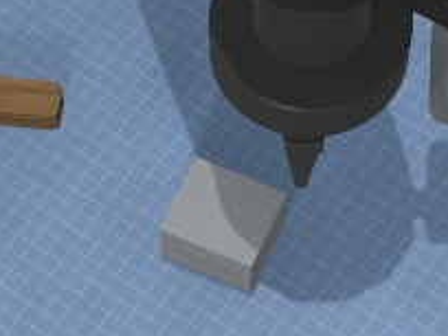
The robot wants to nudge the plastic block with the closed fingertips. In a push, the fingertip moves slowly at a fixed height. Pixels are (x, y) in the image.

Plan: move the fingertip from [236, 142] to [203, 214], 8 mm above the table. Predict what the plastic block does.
It slides, and turns counterclockwise by about 30° (seen from above).

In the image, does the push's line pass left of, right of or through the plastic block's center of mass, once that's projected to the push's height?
Left of it

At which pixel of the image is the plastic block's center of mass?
[223, 225]

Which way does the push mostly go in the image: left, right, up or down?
down
